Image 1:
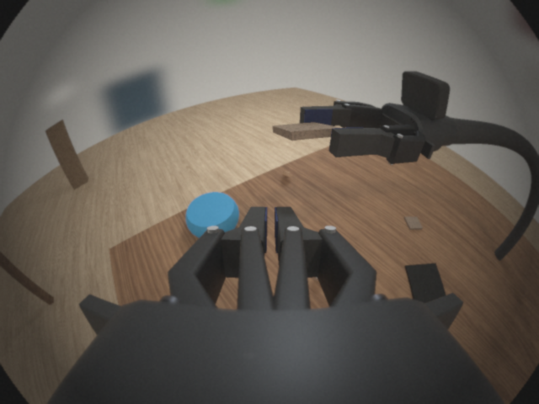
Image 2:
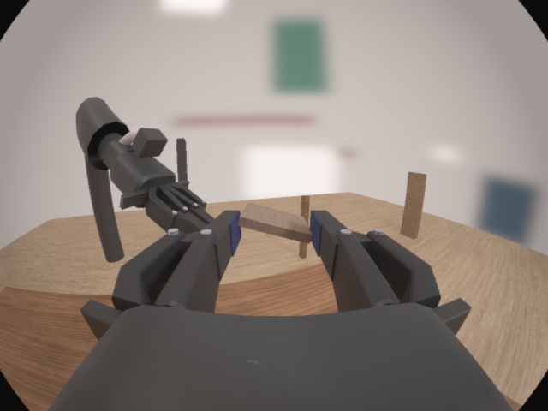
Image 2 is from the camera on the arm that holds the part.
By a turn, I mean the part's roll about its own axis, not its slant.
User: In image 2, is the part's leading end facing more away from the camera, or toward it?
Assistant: away
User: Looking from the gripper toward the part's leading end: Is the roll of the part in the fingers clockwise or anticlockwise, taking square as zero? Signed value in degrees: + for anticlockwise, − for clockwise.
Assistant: -15
